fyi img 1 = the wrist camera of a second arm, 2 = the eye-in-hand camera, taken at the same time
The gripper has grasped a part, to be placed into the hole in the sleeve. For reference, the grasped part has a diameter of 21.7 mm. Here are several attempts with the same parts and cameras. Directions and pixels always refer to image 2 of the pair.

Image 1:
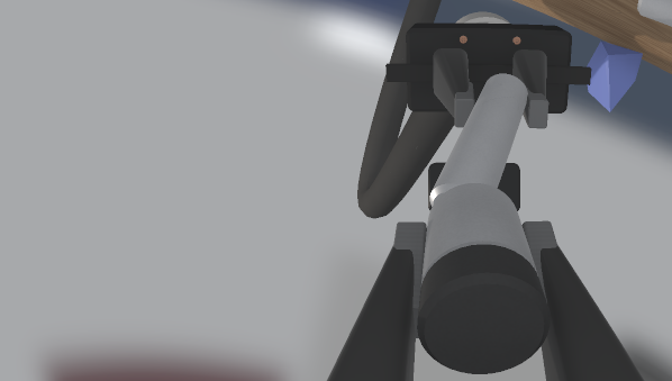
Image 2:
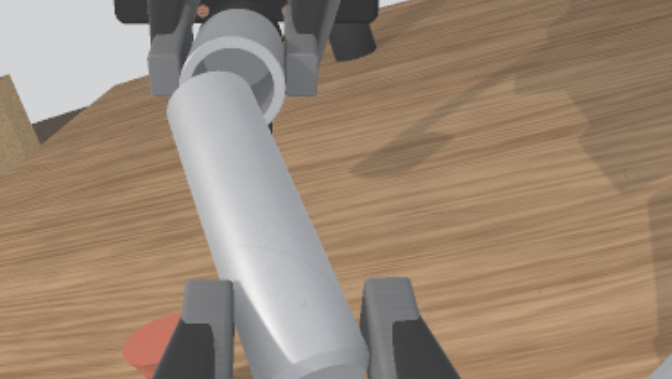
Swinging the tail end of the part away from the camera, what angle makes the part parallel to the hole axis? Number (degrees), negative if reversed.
-20
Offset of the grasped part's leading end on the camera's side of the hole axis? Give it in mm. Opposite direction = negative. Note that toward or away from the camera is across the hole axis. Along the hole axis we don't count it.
1
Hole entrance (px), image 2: [232, 88]

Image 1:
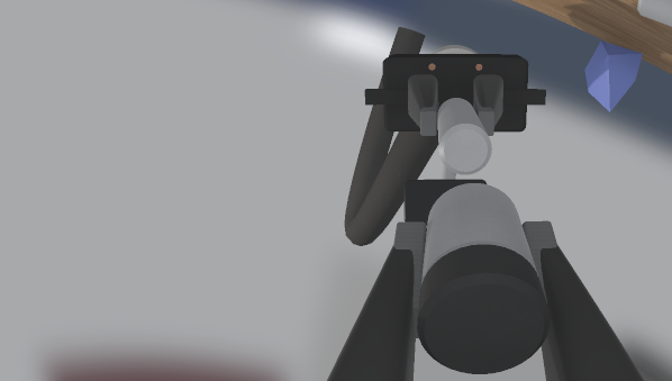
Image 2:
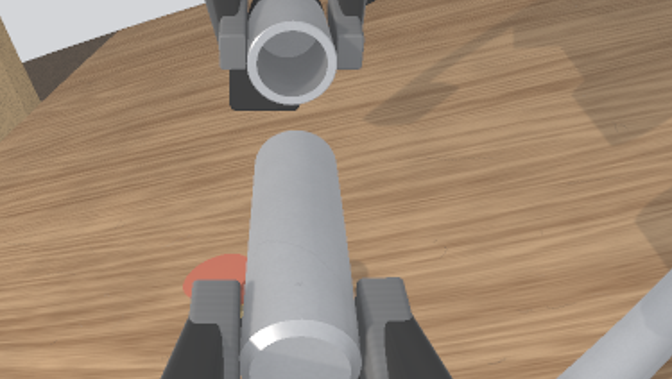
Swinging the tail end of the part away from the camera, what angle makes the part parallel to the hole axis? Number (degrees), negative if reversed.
2
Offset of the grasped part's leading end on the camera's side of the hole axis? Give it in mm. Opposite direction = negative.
-10
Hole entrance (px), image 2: [292, 64]

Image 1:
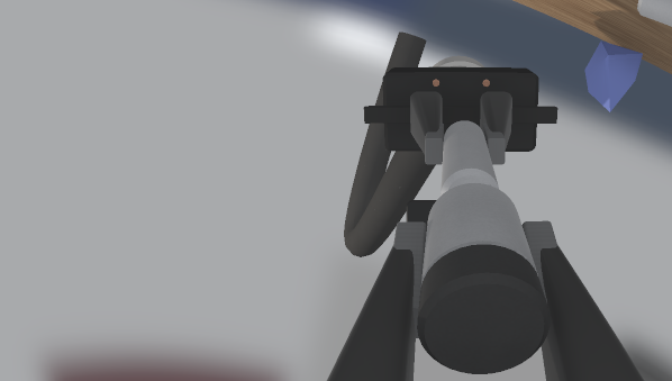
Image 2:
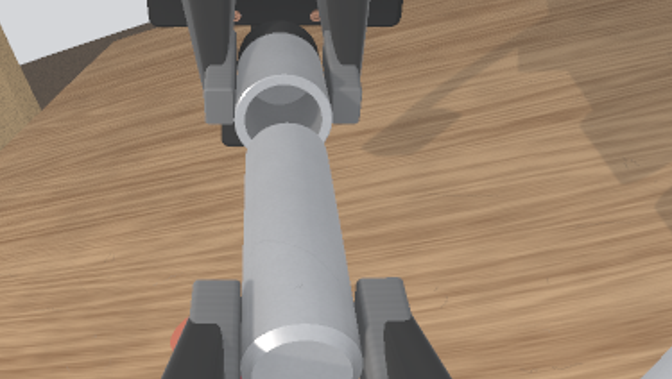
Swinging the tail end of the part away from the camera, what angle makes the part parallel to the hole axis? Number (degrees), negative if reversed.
0
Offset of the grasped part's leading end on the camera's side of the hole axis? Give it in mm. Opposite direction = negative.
0
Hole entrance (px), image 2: [283, 120]

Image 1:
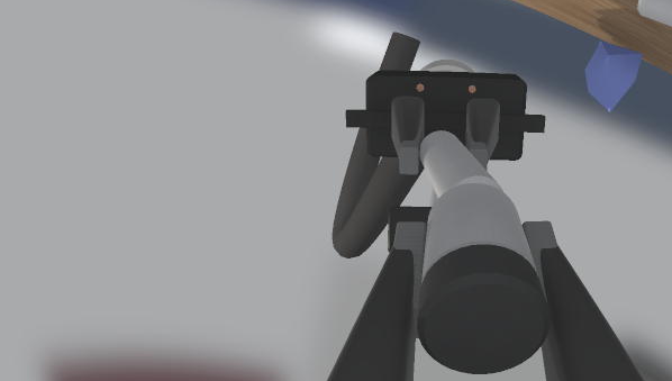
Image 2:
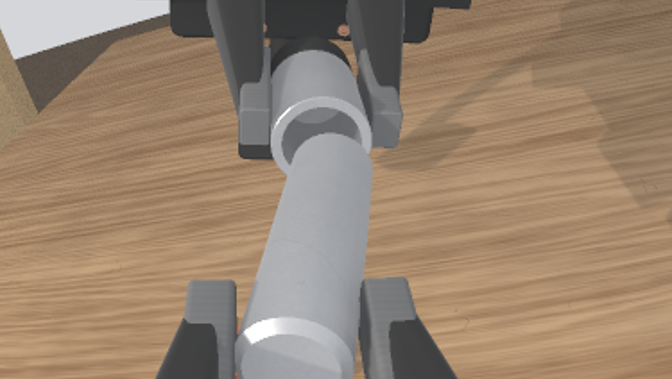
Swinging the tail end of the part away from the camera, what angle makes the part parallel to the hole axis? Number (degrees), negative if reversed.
5
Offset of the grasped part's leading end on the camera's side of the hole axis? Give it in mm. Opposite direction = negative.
-1
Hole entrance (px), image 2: [321, 143]

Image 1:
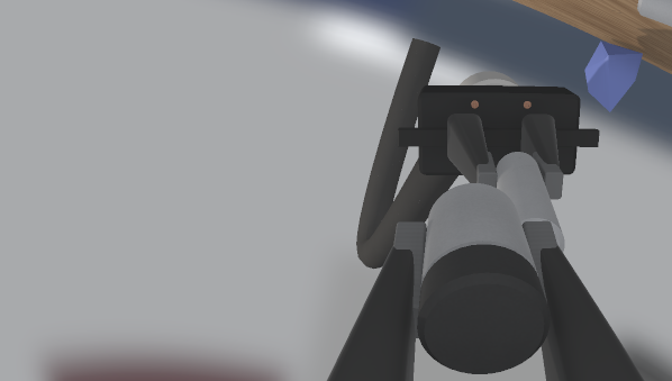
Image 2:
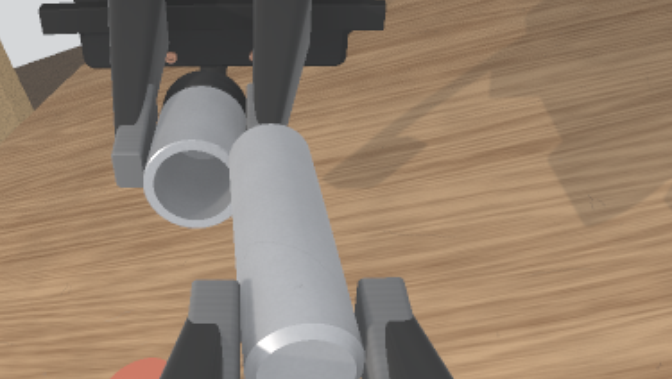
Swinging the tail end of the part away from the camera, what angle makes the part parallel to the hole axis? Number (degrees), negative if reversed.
0
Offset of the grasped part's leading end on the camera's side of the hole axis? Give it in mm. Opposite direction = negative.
13
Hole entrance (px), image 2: [194, 186]
